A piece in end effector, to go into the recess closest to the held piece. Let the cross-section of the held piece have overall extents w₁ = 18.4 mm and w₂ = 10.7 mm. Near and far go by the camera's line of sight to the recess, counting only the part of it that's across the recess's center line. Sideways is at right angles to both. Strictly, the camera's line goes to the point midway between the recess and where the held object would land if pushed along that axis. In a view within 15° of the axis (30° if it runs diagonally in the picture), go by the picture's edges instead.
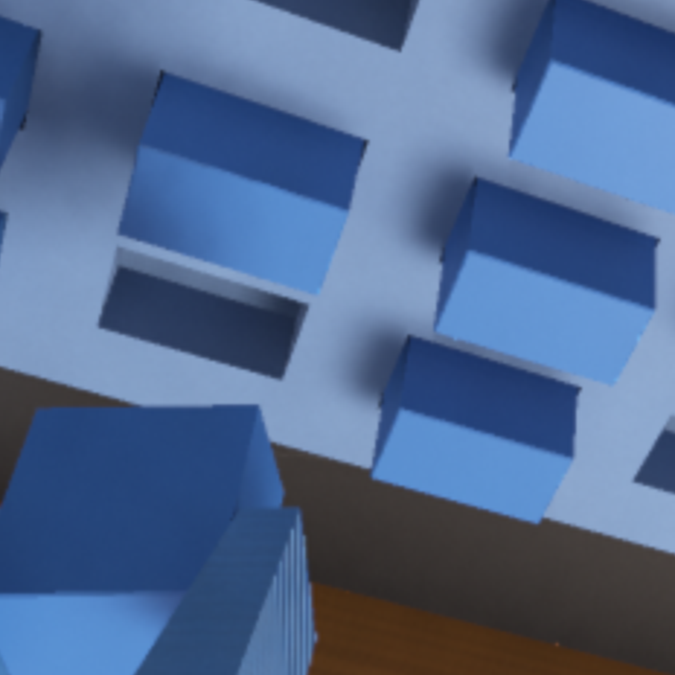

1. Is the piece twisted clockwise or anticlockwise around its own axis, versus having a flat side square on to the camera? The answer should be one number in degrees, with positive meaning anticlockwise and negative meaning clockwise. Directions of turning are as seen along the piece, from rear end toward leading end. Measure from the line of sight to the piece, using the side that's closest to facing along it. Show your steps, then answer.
Across its leading end, its midline runs from [56, 451] to [272, 447]
Square to the camera, that would run from [53, 420] to [271, 478]
So it's rolled about 24° anticlockwise
So: +24
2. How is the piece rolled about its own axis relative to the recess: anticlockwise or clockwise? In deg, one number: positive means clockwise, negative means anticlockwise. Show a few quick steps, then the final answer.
Across its leading end, its midline runs from [56, 451] to [272, 447]
Matched to the recess, that would run from [53, 419] to [271, 478]
So it's rolled about 24° anticlockwise
So: -24
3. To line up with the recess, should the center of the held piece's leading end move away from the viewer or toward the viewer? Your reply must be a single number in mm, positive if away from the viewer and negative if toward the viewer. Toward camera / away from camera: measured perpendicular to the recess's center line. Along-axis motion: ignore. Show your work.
Leading end at [164, 449], recess at [202, 315]
Gap along the axis ≈ 29.6 mm
Pushed straight in, it lands at [226, 232]
Its miss has a component of 86.7 px toward the viewer
Scale that way ≈ 7.5 px/mm
Offset = 86.7 / 7.5 = 11.6 mm
So: +11.6
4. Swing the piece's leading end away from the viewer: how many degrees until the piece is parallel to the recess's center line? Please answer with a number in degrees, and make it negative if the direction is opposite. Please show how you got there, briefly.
If it were straight, the piece would be seen about 48° from end-on
It's seen about 48° from end-on
Its rear end leans 48 - 48 = 0°
So: 0
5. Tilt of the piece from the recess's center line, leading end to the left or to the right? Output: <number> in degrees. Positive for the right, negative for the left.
0
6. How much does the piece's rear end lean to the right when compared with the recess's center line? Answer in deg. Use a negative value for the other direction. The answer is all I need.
0
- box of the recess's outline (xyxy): [96, 245, 310, 381]
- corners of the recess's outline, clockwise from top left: [116, 245], [310, 304], [282, 381], [96, 327]
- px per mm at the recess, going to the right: 10.3
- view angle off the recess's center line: 43 deg
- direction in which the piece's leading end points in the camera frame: [-0.02, -0.72, 0.69]
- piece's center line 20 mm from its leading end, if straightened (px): [111, 634]
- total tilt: 0 deg
